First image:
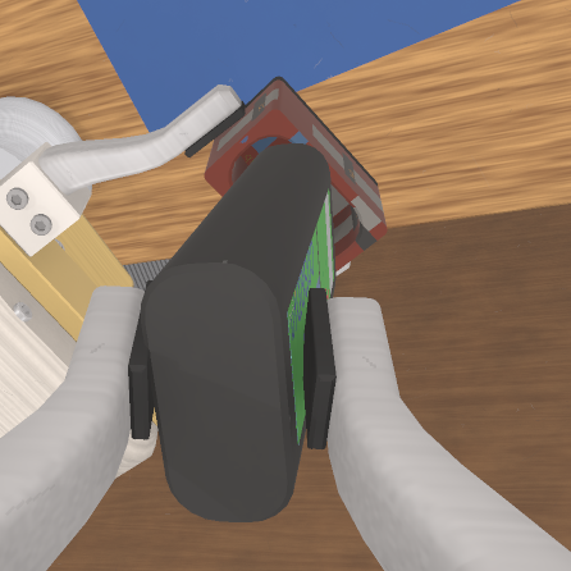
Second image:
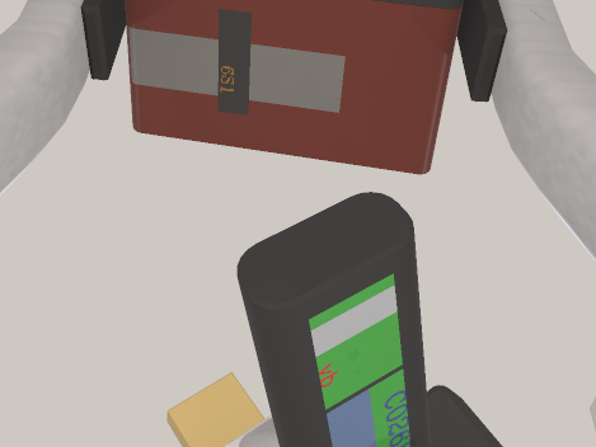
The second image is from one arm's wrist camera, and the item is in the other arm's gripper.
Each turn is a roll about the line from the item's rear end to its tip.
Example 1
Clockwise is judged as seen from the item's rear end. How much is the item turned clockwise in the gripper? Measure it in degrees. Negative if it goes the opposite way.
-9

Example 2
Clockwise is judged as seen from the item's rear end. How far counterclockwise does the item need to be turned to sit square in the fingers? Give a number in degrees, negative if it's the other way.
-9

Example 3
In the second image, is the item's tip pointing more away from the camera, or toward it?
toward
